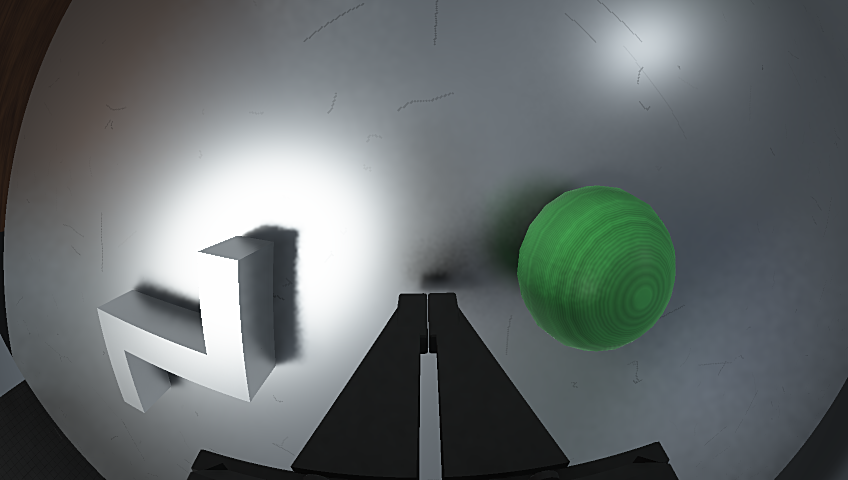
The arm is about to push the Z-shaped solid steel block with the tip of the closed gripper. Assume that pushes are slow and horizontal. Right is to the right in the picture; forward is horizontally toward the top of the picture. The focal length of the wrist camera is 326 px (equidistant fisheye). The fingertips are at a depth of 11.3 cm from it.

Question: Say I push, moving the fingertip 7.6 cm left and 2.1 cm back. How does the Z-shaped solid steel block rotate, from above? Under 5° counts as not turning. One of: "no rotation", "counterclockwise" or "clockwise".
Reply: no rotation

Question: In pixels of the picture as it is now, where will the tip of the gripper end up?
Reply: (244, 341)

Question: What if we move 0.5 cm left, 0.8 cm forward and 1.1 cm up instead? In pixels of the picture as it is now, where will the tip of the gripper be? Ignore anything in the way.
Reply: (412, 292)

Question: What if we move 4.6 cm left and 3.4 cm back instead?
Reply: (313, 373)
